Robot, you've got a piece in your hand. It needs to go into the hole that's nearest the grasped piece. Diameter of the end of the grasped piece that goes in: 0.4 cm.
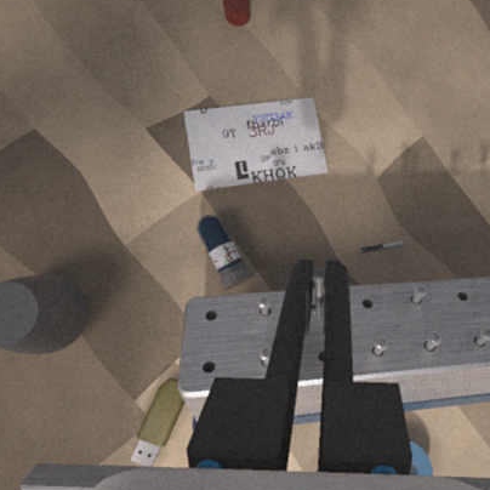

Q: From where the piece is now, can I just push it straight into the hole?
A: Not yet. Tilt the piece's rear end 5 degrees right and 9 degrees toward the camera, pivoting on its tip. Move the piece 1.3 mm left and 8.4 mm away from the camera. Then guide it straight in.
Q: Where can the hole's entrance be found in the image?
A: [317, 307]
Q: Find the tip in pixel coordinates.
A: [319, 315]
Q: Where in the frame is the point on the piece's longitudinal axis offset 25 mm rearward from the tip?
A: [319, 278]
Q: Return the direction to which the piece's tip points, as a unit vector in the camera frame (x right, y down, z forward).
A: [-0.02, 0.74, 0.67]
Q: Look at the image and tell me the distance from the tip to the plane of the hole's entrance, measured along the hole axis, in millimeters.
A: 7.8 mm
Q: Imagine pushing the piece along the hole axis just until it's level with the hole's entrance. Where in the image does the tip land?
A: [318, 323]
